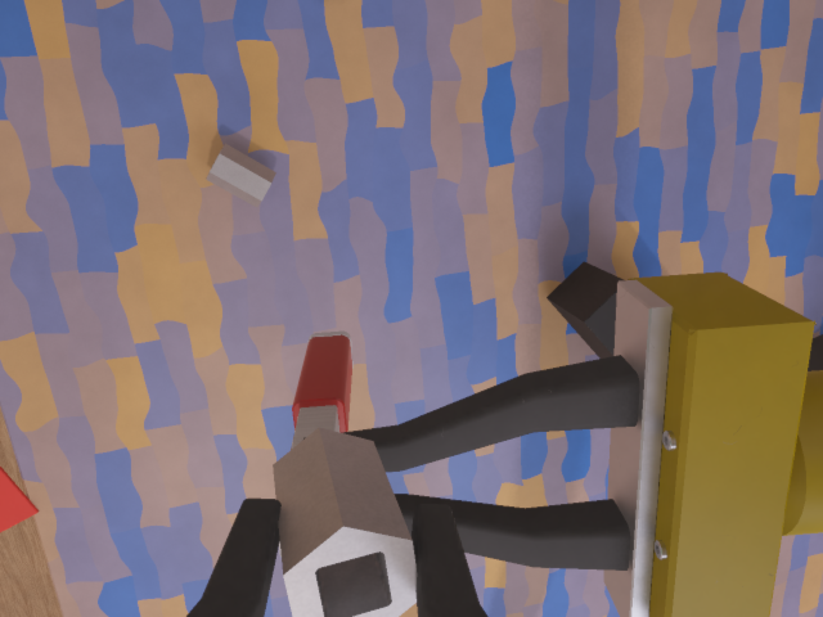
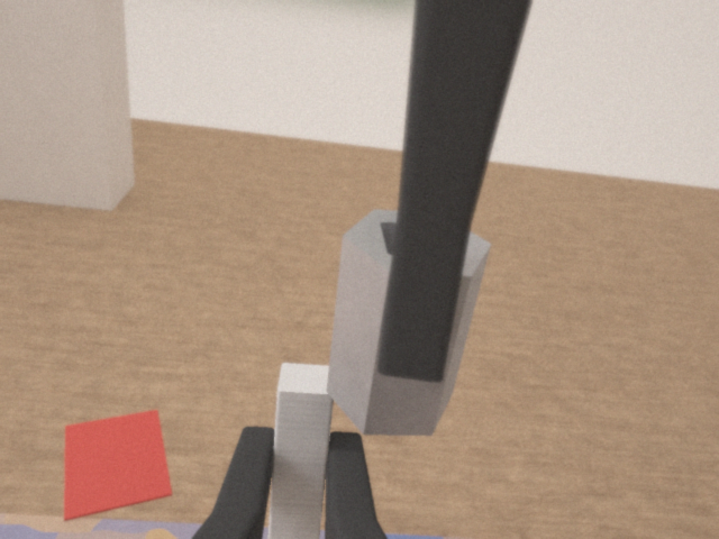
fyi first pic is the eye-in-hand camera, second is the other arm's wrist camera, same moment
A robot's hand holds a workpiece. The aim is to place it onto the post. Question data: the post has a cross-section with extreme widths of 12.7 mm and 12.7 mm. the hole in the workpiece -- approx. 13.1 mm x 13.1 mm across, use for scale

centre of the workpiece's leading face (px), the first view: [328, 477]
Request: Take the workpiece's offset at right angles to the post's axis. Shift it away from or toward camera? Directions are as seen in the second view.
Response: Away
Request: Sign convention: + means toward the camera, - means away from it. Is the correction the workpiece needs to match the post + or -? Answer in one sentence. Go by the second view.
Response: The correction is -.
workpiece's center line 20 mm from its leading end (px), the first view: [340, 527]
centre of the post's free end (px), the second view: [307, 378]
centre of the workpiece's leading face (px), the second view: [390, 394]
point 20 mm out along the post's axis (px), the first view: [293, 594]
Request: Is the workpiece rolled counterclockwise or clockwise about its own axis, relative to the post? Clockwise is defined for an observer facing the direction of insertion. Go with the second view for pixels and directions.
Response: counterclockwise
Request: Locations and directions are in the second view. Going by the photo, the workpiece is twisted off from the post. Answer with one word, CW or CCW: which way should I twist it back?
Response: CW
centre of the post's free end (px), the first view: [302, 536]
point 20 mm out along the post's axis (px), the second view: [313, 298]
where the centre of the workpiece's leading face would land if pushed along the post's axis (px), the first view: [328, 471]
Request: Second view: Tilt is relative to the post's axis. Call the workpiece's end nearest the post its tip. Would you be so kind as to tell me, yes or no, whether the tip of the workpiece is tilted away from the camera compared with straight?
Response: Yes
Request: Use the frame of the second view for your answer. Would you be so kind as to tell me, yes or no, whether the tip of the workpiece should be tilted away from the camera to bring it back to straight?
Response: No
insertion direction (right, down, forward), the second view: [-0.10, 0.94, 0.33]
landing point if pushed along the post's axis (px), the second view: [388, 403]
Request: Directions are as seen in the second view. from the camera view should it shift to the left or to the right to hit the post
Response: to the left
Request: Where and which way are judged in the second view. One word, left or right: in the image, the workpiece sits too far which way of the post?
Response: right
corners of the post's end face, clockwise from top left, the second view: [281, 362], [334, 366], [334, 394], [277, 391]
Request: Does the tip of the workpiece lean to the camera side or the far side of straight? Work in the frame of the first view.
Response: It leans to the far side, by 2°.
